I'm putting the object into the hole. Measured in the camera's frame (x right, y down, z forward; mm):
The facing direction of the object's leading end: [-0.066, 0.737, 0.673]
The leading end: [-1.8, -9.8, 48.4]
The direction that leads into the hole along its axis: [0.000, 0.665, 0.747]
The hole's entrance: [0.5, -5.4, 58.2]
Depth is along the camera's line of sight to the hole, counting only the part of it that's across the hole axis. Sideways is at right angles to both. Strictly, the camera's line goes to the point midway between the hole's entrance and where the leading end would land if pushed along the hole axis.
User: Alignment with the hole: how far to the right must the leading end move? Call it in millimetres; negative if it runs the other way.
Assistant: 2

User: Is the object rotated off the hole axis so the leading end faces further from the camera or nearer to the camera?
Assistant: Nearer

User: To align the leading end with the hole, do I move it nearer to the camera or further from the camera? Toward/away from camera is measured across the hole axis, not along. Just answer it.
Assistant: Further

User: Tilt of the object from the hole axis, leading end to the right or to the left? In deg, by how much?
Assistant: Left, 4°
